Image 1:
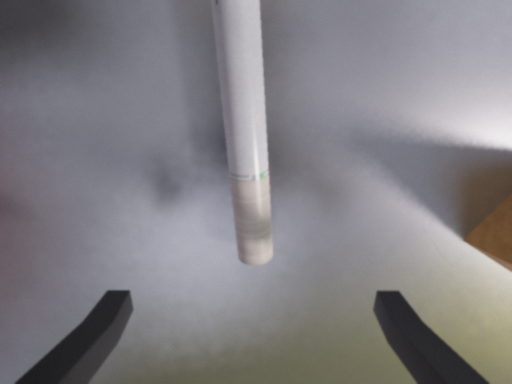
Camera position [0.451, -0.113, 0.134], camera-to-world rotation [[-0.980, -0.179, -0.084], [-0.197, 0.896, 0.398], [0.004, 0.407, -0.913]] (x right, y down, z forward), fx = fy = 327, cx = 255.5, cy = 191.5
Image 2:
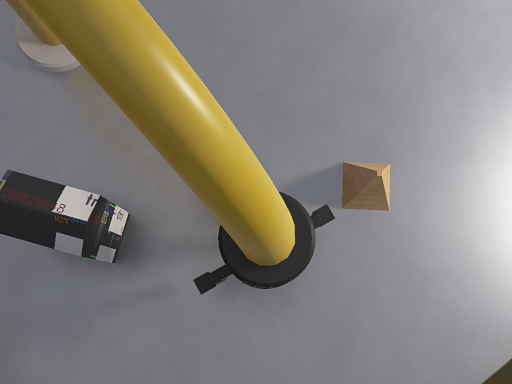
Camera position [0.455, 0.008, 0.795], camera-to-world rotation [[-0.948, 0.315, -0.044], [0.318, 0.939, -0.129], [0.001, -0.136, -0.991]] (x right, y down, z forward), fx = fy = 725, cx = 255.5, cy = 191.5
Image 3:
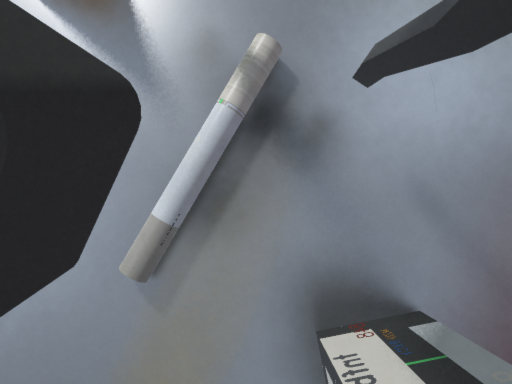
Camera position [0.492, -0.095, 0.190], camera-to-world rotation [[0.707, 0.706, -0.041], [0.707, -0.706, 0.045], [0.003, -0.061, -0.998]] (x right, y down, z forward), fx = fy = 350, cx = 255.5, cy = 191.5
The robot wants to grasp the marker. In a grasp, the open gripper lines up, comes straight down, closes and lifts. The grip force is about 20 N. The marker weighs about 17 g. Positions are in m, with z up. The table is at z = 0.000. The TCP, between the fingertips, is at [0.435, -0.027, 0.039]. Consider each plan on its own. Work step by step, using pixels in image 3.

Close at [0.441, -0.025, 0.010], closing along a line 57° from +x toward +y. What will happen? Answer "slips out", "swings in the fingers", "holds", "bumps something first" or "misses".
Open fingertips: [196, 67] and [365, 32]
Their height above the table: 0.010 m
Way in: clear.
The fingers overlap it by 0.006 m from their tips.
They meet a corner or a slope.
That's too steep for friction to hold.
Answer: slips out

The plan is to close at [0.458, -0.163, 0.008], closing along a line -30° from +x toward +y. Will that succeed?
Open fingertips: [94, 174] and [134, 347]
Their height above the table: 0.008 m
Way in: clear.
The fingers overlap it by 0.006 m from their tips.
They meet a corner or a slope.
That's too steep for friction to hold.
Answer: No
